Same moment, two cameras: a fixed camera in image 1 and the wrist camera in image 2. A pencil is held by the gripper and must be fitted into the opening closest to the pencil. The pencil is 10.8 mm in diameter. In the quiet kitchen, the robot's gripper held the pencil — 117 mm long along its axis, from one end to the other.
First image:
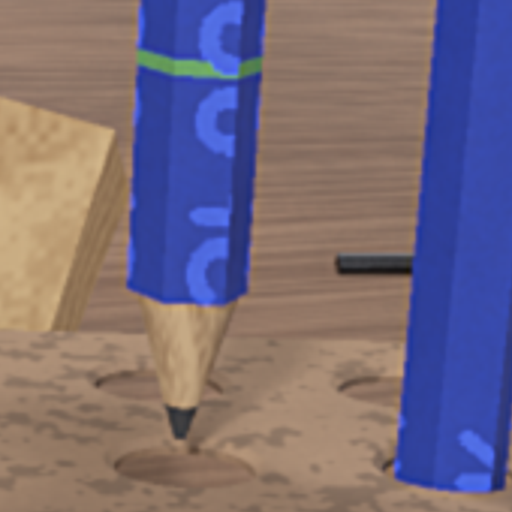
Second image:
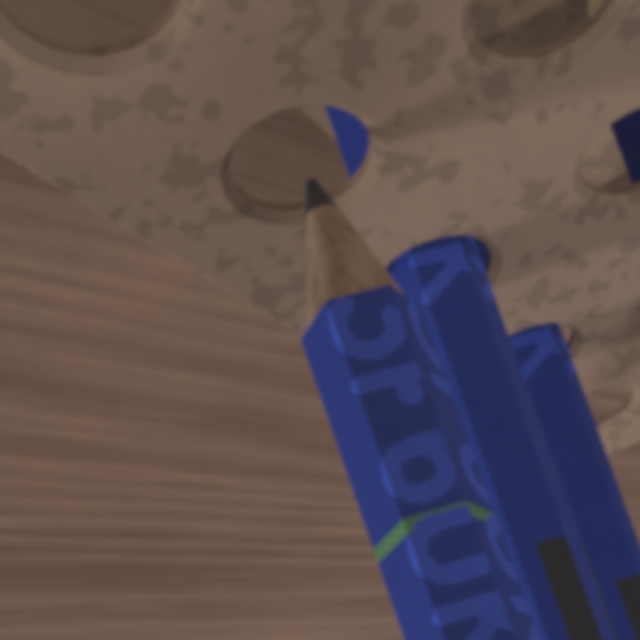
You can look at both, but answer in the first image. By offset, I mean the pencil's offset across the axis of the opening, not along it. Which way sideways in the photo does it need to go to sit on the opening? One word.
right
